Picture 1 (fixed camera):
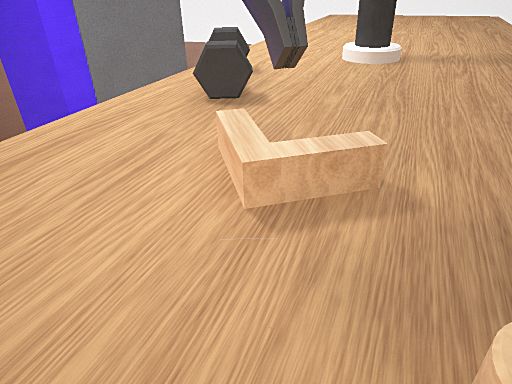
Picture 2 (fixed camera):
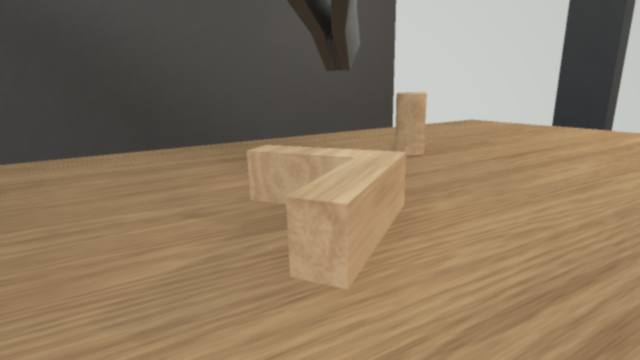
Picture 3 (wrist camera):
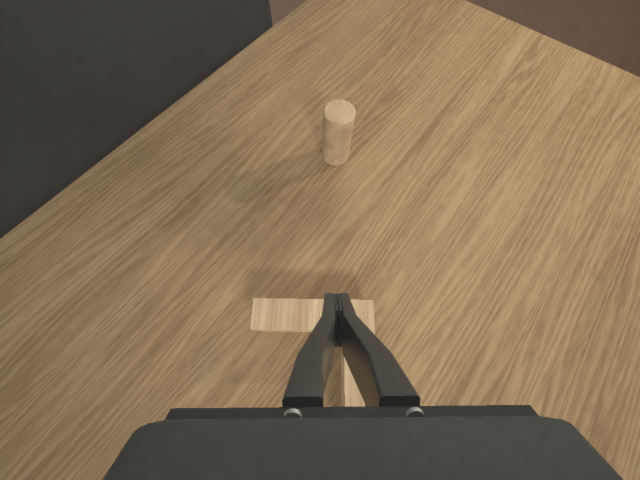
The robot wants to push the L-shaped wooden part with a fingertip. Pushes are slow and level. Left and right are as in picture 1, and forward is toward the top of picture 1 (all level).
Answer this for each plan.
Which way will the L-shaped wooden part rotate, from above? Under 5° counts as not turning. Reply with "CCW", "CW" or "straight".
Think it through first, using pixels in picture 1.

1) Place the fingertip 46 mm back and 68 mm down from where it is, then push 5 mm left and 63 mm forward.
Center of mass: (276, 157)
Path: (293, 218) to (276, 162)
The line of the push goes through the center of mass.
That leaves almost no lever to turn it.
Answer: straight
